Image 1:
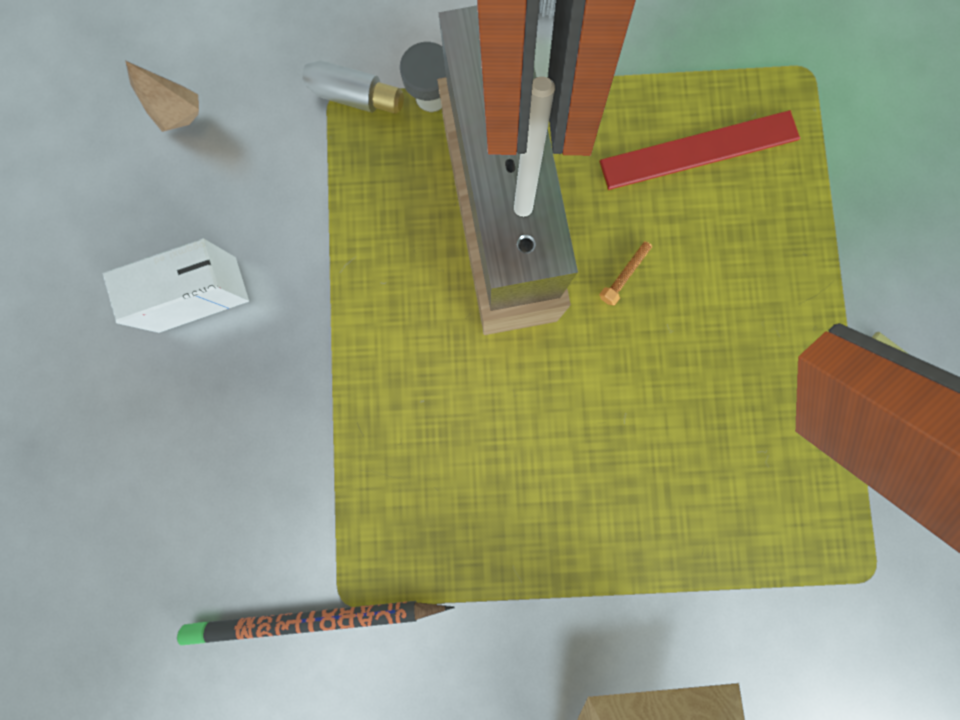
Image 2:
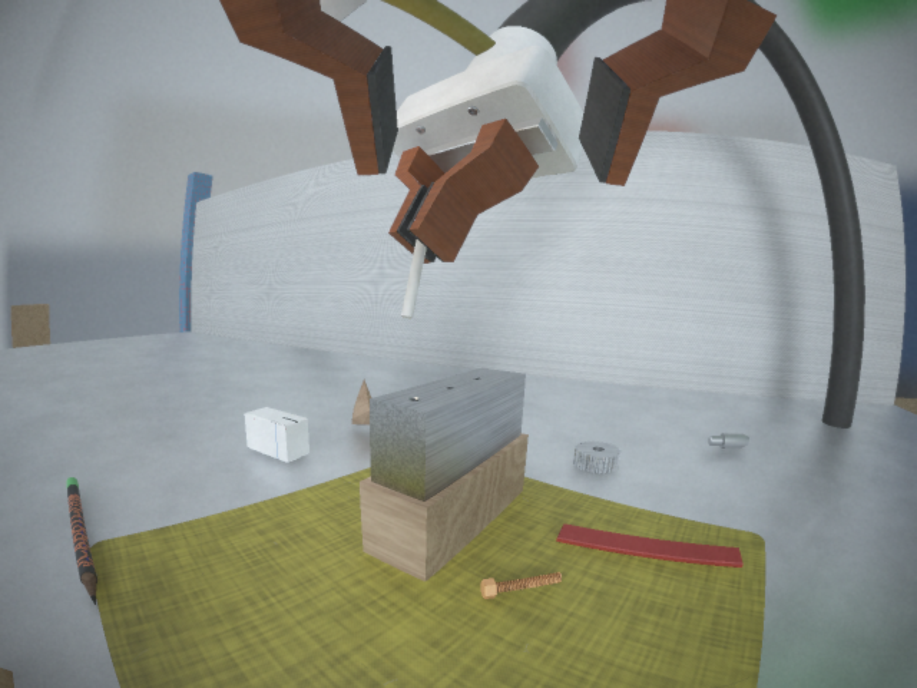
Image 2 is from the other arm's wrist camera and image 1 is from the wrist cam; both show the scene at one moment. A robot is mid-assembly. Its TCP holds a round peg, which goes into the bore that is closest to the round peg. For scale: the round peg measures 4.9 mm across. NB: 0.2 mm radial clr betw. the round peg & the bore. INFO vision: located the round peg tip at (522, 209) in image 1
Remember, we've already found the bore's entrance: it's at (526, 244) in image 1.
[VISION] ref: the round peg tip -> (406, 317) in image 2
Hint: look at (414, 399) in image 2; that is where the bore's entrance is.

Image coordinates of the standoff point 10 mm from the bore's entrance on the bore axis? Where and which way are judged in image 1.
(528, 233)

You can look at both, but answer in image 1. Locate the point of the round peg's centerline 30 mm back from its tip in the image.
(536, 122)

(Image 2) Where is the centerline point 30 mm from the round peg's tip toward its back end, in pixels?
(420, 248)

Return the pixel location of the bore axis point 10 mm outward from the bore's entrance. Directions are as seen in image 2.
(415, 376)

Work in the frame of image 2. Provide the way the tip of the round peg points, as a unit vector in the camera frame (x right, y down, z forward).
[-0.19, 0.98, -0.03]

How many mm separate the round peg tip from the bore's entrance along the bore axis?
34.0 mm

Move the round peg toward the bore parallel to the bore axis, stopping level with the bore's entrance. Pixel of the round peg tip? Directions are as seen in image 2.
(404, 398)

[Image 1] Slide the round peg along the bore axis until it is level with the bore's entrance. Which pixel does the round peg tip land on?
(515, 251)

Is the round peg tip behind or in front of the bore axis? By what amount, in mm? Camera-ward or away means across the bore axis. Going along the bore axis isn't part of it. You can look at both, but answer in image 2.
Behind, 1.2 mm

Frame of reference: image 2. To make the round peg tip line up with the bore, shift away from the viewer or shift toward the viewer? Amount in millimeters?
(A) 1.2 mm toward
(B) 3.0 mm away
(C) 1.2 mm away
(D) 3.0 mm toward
A

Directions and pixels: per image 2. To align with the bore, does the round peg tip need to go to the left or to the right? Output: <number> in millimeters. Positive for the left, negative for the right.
-4.2

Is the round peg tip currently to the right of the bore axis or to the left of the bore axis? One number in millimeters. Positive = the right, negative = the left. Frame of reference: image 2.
-4.2

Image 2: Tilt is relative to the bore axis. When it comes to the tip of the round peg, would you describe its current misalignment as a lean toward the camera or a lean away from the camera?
Toward

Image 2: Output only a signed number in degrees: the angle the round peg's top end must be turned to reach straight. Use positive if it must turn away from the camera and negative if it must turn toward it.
-7
